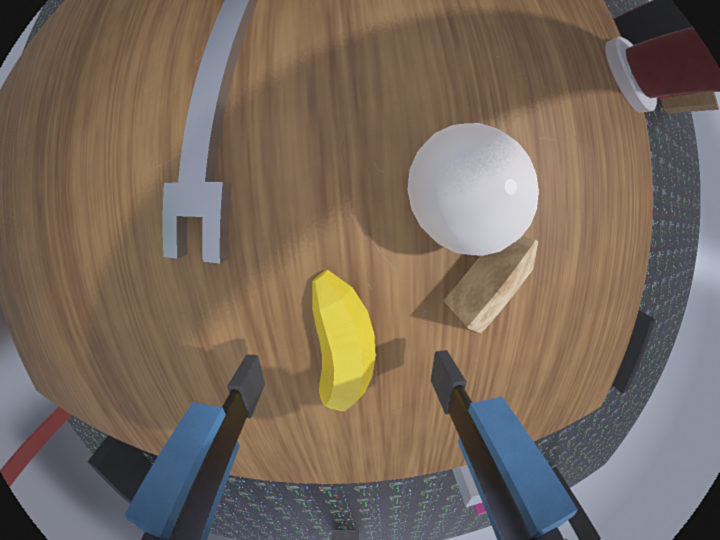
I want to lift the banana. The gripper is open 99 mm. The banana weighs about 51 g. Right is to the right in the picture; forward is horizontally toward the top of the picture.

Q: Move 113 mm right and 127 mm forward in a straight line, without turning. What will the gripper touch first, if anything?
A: The wooden wedge
